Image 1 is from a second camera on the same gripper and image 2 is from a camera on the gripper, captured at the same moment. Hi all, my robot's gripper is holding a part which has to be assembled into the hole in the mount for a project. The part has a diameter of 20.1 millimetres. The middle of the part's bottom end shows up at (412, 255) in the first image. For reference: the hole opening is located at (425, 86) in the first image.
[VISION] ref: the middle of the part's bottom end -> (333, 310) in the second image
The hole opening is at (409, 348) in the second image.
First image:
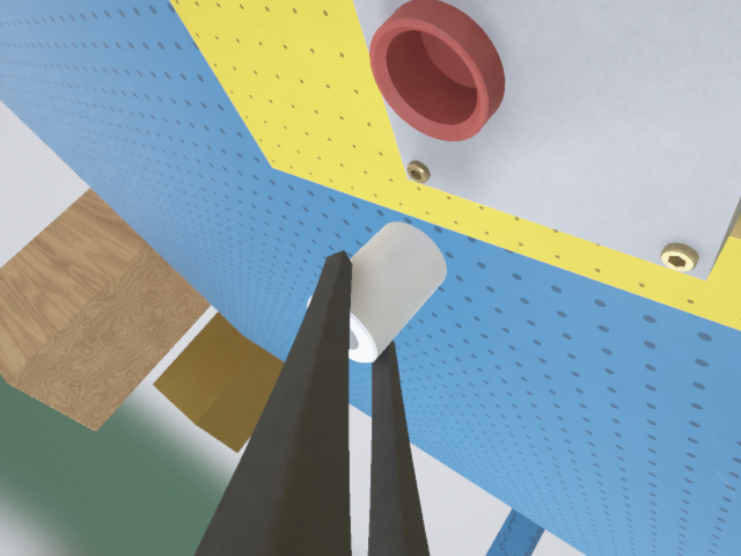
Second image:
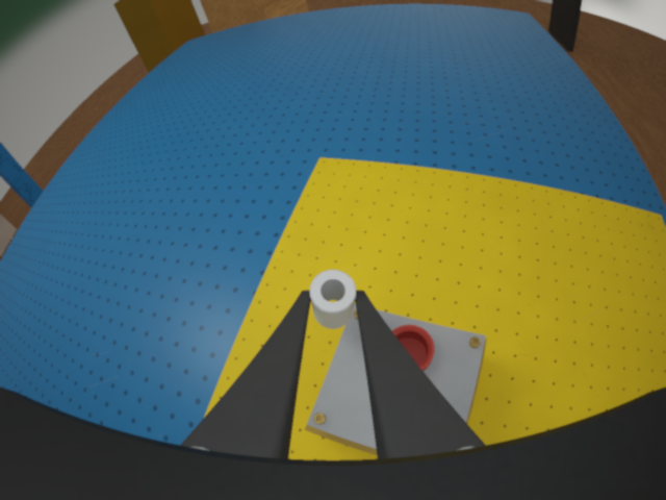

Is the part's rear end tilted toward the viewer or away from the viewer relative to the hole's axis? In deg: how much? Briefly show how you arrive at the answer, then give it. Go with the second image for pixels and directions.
If it were straight, the part would be seen about 25° from end-on
It's seen about 17° from end-on
Its rear end leans 25 - 17 = 8° toward the viewer, so its leading end points away from the viewer
Answer: 8 degrees toward

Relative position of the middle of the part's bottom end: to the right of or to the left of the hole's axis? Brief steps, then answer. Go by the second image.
Leading end at (333, 310), hole at (409, 348)
Gap along the axis ≈ 12.1 mm
Pushed straight in, it lands at (336, 318)
Its miss has a component of 64.0 px to the left
Scale that way ≈ 1.9 px/mm
Offset = 64.0 / 1.9 = 33.7 mm
Answer: Left

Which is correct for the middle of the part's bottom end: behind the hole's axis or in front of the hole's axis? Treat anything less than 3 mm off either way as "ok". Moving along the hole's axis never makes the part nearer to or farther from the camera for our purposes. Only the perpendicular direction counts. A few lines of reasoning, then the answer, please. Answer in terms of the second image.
The second image: leading end at (333, 310), hole at (409, 348)
The first image: leading end at (412, 255), hole at (425, 86)
Let g be the gap along the axis, d the offset away from the second image's camera, and s the offset to the right in the second image
s ≈ -33.7 mm
In the second image it looks 14.5 mm out along the axis: 0.27 g + 0.9 d + 0.35 s = 14.5
In the first image it looks 30.4 mm out along the axis: 0.79 g + 0.59 d - 0.17 s = 30.4
Solving: g = 12.1 mm, d = 25.6 mm
Answer: Behind

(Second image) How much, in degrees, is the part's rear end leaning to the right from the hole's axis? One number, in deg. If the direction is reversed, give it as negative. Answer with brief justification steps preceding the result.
Leading end at (333, 310)
20 mm back along its center line: (333, 297)
If it were straight, that would be at (325, 293)
The difference has a component of 7.0 px to the right
At about 2.18 px/mm, that's 7.0 / 2.18 = 3.2 mm
Its rear end leans asin(3.2 / 20) = 9° that way, so its leading end points to the left
Answer: 9

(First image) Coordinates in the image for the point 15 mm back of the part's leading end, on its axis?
(376, 293)

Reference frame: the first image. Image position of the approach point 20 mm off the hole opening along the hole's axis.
(362, 156)

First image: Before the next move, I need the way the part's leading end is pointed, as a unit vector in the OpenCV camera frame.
[0.61, -0.62, 0.49]

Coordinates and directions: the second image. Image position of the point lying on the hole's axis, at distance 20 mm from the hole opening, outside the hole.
(410, 336)

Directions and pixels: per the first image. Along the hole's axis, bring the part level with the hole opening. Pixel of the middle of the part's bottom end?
(438, 221)
